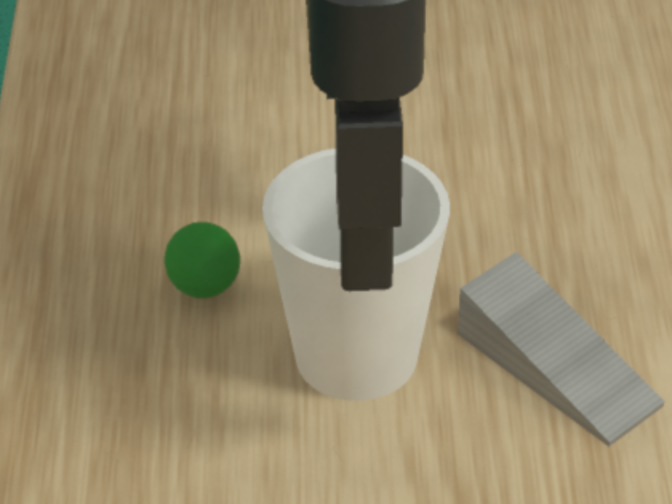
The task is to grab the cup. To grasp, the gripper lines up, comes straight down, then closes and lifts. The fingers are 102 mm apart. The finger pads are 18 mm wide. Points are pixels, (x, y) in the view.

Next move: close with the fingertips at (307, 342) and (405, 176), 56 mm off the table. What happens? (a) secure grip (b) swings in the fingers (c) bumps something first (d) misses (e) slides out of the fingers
a
